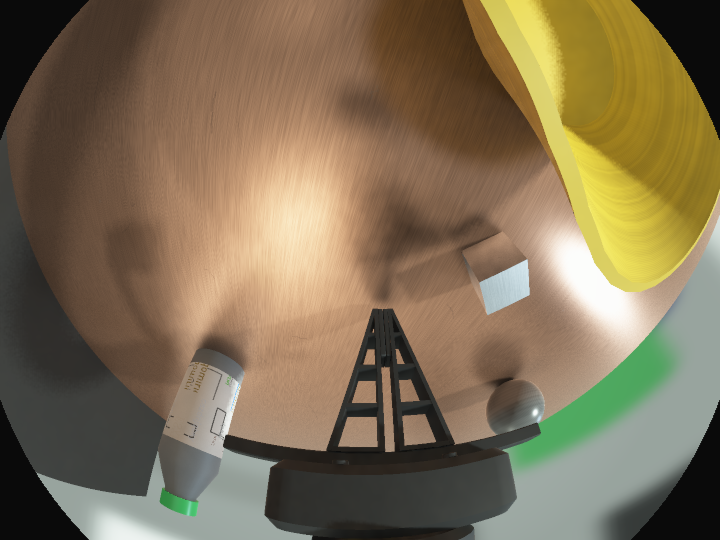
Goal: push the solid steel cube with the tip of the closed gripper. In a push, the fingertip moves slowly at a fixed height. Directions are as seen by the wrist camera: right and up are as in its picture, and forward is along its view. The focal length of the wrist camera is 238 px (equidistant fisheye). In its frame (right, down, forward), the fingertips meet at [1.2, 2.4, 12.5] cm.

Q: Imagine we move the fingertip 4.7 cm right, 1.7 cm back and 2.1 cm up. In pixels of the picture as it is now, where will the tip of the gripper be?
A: [477, 276]

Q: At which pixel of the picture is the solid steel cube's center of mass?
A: [496, 272]

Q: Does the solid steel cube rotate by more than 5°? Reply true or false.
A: false

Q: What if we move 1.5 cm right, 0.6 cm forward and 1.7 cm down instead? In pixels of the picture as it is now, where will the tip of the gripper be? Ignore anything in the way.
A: [405, 342]
